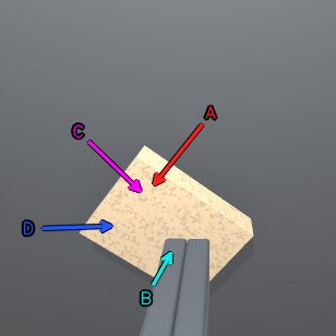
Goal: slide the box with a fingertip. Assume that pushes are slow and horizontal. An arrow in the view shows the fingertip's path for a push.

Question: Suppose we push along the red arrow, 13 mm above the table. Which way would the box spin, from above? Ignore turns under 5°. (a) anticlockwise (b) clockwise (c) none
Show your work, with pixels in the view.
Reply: The push goes from (201, 125) to (154, 183).
In the view, it goes mostly down.
The center of mass is at (169, 225).
The push's line passes left of the center of mass.
Pushing down, left of the center of mass, turns it counterclockwise.
Answer: a
